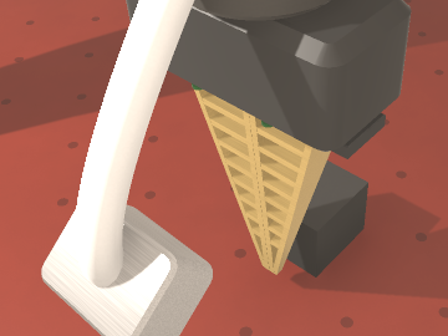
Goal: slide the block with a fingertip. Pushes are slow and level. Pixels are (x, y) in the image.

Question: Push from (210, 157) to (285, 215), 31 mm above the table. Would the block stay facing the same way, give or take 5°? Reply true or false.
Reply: false
